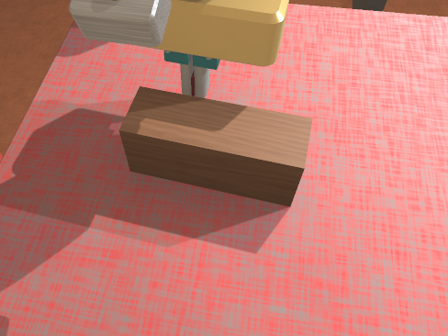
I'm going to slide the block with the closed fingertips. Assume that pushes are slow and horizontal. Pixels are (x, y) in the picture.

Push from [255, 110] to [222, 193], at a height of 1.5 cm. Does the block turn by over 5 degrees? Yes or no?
Yes
